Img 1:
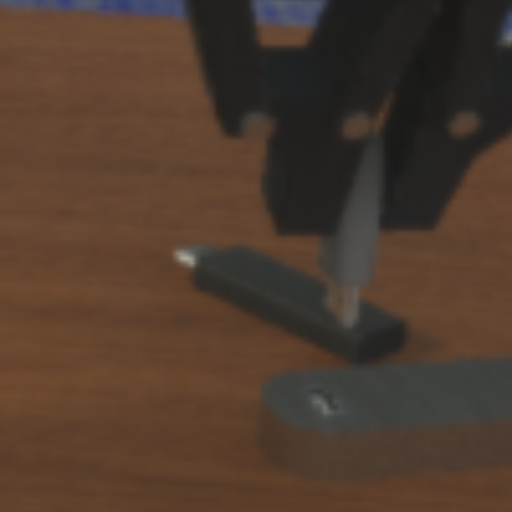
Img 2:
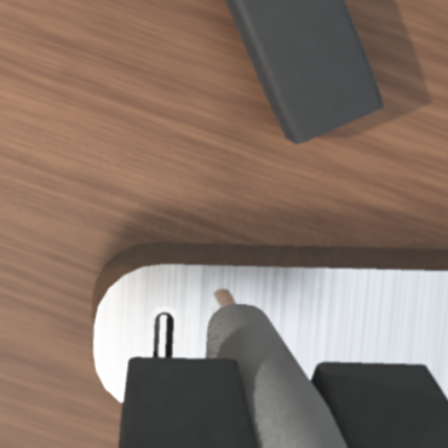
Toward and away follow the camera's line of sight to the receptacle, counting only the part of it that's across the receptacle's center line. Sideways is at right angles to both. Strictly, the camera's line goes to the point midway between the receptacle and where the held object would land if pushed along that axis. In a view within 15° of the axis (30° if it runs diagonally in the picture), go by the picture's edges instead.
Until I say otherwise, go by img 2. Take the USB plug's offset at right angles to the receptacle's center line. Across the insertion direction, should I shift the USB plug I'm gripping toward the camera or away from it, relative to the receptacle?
I should shift it away from the camera.
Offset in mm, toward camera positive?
5.9 mm
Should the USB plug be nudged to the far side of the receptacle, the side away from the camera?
Yes
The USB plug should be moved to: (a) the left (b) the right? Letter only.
a
